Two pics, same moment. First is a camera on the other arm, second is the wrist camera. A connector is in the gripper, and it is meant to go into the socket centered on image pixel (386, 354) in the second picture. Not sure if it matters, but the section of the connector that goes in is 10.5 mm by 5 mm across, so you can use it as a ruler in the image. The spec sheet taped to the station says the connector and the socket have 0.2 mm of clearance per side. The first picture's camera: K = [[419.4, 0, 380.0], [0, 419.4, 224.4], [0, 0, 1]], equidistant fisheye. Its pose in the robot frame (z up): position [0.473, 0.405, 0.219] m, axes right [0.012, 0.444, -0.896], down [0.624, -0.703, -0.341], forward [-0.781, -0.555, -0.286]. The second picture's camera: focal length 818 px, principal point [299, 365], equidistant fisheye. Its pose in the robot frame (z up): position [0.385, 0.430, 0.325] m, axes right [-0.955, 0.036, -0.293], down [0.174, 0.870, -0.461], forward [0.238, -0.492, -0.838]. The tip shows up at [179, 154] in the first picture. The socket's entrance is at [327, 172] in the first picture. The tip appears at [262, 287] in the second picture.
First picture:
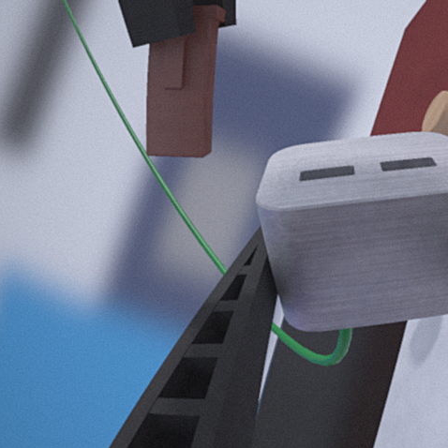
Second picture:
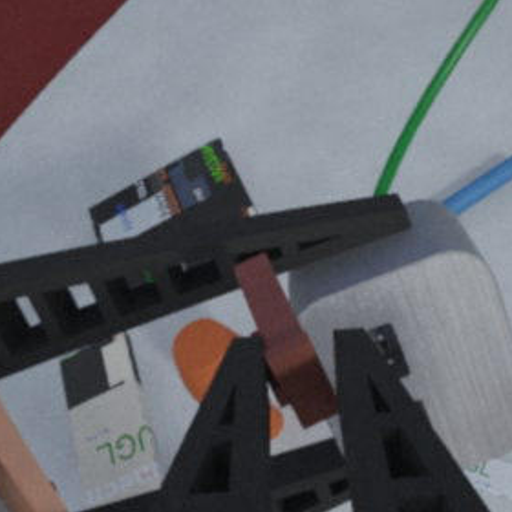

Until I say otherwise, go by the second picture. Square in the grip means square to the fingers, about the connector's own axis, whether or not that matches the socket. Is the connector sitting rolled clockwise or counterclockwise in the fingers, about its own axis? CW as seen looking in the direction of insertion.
counterclockwise
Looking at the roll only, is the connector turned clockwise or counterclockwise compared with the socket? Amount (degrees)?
0°
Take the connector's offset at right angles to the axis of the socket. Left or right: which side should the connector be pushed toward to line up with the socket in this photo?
right
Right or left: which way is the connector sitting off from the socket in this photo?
left
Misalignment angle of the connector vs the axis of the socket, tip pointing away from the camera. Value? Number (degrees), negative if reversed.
-9
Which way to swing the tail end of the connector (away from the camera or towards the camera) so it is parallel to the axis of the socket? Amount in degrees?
towards, 9°
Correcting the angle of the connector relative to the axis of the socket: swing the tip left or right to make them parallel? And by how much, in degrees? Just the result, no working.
right, 12°
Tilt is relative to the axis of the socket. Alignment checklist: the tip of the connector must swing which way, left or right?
right
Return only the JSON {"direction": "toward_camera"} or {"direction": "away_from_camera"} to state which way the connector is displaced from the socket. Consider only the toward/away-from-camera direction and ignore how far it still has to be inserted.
{"direction": "toward_camera"}
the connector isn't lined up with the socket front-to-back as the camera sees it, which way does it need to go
back, away from the camera
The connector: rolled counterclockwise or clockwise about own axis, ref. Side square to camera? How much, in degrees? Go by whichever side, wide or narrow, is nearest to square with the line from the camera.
counterclockwise, 2°
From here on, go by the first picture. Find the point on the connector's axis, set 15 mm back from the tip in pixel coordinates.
[181, 63]
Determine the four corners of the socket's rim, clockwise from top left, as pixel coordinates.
[300, 171], [353, 164], [355, 174], [298, 181]
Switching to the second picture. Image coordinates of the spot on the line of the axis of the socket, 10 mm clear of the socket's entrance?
[395, 384]
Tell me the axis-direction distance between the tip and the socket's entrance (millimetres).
12 mm
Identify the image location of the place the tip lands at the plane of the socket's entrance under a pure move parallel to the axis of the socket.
[262, 257]
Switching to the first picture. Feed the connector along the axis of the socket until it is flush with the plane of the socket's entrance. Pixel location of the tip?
[195, 215]
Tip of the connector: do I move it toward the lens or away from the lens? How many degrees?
Away from the lens, 7°
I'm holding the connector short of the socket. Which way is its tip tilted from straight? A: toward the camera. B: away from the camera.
A
